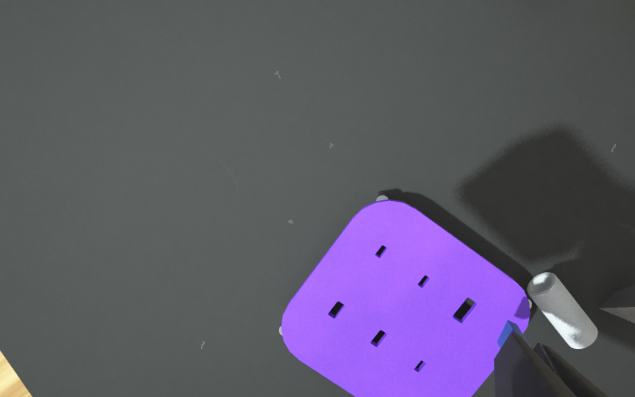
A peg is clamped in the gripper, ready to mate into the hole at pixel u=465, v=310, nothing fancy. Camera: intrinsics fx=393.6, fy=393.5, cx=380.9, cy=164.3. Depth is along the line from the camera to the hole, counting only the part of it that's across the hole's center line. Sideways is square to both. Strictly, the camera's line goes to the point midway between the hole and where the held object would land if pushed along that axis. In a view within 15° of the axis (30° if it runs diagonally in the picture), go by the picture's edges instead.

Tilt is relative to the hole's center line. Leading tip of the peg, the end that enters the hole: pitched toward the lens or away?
Away
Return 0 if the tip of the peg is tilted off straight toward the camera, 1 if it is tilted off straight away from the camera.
1
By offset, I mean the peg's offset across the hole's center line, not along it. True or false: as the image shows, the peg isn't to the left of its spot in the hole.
True
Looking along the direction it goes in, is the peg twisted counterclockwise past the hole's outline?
Yes.
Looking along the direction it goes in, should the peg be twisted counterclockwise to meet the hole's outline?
No.
